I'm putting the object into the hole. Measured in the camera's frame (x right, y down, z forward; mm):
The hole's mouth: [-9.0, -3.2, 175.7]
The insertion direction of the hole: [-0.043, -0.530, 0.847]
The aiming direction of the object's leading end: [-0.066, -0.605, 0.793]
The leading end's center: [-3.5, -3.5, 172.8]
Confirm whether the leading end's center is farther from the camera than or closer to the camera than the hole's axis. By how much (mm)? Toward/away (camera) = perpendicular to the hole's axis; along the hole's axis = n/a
1.8 mm closer

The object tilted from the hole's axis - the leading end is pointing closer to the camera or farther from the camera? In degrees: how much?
5° closer

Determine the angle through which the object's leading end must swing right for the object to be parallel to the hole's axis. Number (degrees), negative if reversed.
1

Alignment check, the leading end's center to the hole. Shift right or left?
left
